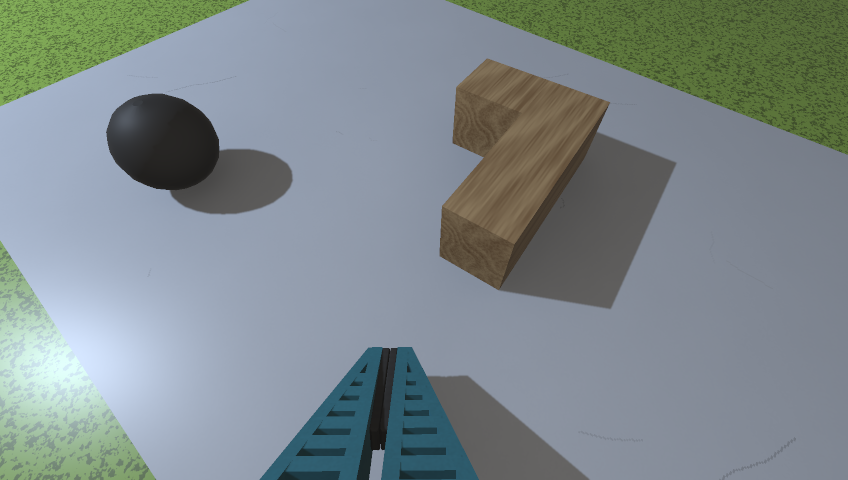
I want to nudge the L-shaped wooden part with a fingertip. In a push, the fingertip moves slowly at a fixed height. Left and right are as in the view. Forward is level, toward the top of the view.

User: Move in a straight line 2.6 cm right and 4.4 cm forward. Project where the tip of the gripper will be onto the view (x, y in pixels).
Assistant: (470, 232)

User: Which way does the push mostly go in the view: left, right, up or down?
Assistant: up

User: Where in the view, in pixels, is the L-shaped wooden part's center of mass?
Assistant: (517, 159)

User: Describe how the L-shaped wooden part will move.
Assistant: It slides along with almost no turn.

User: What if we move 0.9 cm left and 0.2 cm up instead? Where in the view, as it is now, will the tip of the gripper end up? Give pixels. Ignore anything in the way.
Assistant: (358, 354)

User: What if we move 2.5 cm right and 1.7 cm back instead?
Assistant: (481, 422)

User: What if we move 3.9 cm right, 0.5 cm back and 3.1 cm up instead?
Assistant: (560, 332)

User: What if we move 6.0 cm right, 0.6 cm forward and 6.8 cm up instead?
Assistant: (756, 172)
